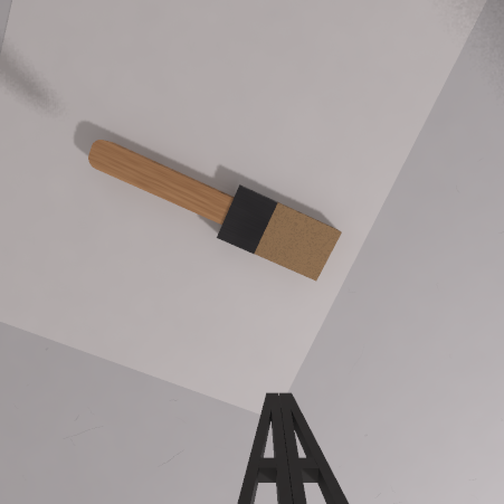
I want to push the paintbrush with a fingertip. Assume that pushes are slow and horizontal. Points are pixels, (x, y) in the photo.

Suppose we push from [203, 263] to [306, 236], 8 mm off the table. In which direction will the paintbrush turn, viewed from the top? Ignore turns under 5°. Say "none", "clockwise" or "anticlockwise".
anticlockwise

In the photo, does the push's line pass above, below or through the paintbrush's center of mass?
Below it

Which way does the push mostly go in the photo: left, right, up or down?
right
